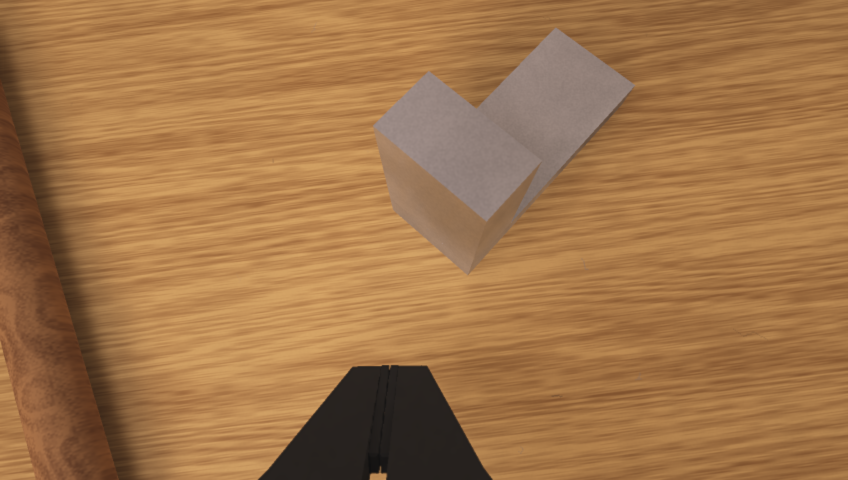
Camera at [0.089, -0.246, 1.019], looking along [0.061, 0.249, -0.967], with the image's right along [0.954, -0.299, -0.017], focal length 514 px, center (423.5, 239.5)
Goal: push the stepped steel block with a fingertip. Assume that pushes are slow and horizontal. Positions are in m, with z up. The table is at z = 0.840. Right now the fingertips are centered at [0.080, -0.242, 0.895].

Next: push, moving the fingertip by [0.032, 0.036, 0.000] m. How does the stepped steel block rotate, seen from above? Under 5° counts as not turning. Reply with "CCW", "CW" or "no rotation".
no rotation

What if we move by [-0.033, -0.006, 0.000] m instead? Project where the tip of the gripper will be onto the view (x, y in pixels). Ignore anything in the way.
[261, 442]

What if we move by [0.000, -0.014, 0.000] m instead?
[408, 433]

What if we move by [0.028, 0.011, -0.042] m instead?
[473, 314]

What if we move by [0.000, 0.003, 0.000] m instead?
[386, 358]

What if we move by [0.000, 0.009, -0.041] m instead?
[391, 345]

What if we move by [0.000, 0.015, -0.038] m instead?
[387, 327]
